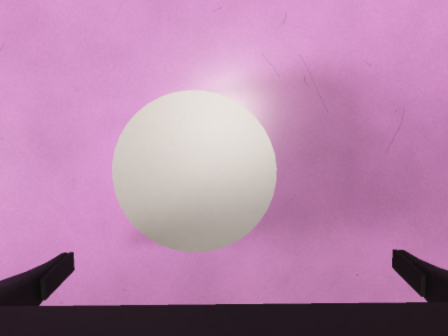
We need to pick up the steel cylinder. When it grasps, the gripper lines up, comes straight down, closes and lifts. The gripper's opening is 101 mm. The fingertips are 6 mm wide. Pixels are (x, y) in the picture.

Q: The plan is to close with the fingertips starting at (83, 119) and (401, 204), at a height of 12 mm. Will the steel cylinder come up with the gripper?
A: Yes
